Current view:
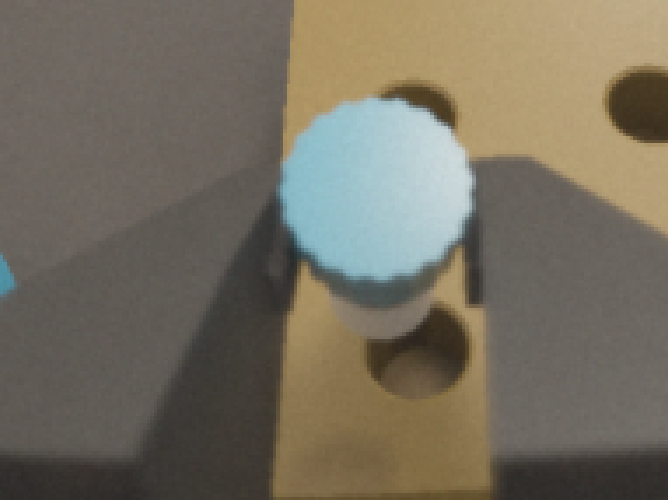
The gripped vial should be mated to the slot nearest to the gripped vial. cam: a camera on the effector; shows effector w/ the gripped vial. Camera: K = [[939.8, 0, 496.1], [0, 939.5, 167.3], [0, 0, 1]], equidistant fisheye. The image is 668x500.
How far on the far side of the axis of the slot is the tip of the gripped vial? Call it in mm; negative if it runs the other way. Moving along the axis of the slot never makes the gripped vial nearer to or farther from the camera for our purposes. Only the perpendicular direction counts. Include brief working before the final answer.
Lower end at (381, 288), slot at (416, 348)
Gap along the axis ≈ 12.5 mm
Pushed straight in, it lands at (391, 325)
Its miss has a component of 28.6 px farther from the camera
Scale that way ≈ 6.42 px/mm
Offset = 28.6 / 6.42 = 4.5 mm
Final answer: 4.5
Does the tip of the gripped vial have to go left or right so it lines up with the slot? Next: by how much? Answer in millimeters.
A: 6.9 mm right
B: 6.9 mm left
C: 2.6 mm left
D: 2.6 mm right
D
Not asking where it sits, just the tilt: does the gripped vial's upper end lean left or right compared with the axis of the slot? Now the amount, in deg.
right, 3°
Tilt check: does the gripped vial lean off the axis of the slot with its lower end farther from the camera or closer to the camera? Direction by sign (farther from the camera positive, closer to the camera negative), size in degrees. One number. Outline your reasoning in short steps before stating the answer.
If it were straight, the gripped vial would be seen about 26° from end-on
It's seen about 13° from end-on
Its upper end leans 26 - 13 = 13° closer to the camera, so its lower end points farther from the camera
Final answer: 13
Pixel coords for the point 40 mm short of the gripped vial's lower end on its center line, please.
(376, 188)
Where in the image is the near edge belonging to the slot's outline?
(428, 396)
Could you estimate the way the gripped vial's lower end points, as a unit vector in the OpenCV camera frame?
[-0.11, 0.35, 0.93]
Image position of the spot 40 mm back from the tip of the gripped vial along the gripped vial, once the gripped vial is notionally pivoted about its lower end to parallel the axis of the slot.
(333, 109)
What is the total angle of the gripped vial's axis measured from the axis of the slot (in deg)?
14°
